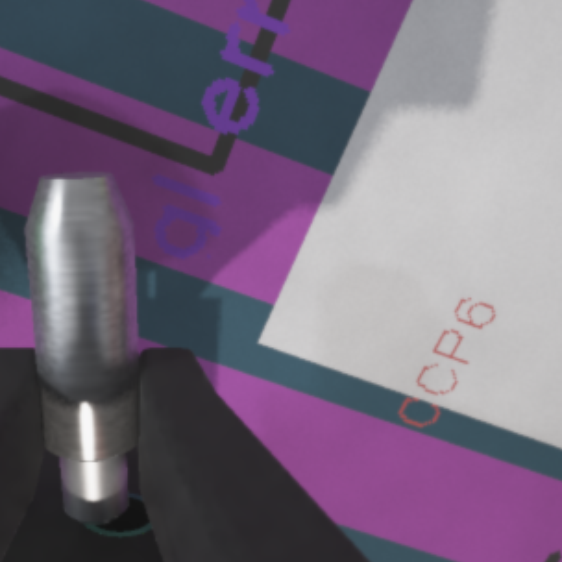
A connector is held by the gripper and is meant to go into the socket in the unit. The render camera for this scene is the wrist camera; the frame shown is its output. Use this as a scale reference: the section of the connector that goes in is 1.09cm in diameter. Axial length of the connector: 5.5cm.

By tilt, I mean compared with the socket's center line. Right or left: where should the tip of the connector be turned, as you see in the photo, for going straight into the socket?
left

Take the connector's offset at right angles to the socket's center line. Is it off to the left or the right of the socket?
left

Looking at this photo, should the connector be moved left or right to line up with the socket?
It should be moved right.
